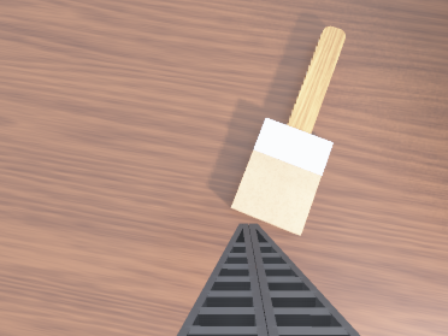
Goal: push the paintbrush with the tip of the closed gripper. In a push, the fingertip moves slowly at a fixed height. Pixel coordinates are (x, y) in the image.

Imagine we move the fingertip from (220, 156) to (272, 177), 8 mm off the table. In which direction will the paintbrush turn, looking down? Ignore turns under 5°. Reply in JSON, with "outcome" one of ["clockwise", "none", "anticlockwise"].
{"outcome": "anticlockwise"}
